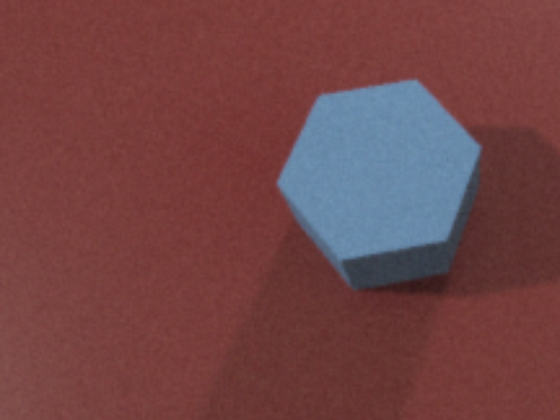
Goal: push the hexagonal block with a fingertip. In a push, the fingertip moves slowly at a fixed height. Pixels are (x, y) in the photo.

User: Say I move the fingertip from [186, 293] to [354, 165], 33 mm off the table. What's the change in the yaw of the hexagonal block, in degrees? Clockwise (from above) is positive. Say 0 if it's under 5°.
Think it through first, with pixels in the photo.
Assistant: In the photo, it goes mostly right.
The center of mass is at [384, 185]. Projected to the push's height, it's at [381, 170].
The push's line passes above the center of mass.
Pushing right, above the center of mass, turns it clockwise.
Answer: 12
